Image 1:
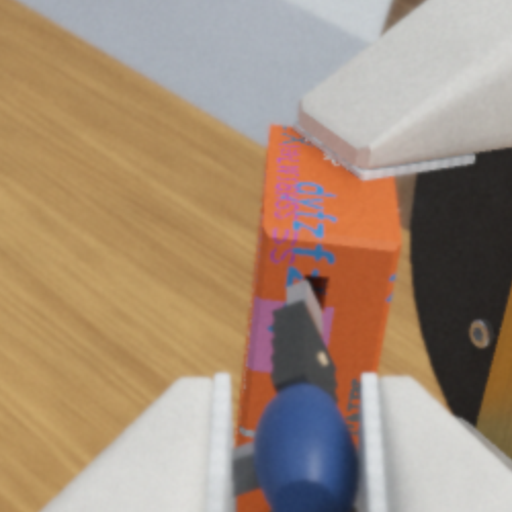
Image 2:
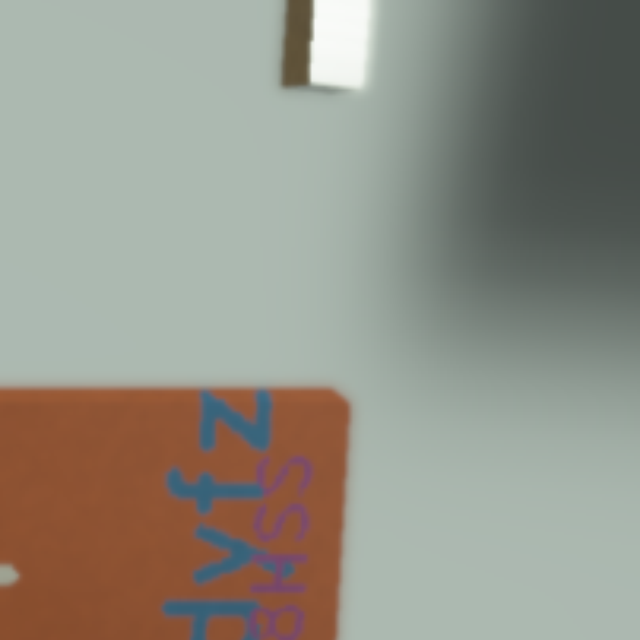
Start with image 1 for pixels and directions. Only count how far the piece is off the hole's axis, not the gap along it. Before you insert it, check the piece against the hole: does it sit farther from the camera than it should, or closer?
Closer

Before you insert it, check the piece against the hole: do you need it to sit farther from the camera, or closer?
Farther

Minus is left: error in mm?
-1.0 mm

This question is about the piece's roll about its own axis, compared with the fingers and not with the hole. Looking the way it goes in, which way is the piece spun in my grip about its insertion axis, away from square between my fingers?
Counterclockwise

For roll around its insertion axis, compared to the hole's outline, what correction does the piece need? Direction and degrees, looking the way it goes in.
Clockwise 30°

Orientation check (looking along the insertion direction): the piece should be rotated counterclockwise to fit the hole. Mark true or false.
False
